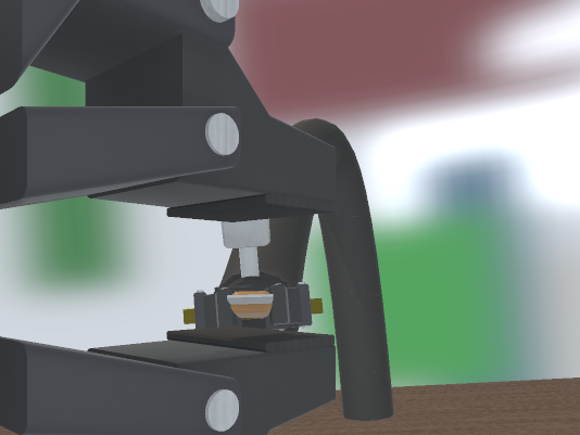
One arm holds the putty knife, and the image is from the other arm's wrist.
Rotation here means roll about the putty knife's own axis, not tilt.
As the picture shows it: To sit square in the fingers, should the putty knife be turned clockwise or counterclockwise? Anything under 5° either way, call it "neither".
neither
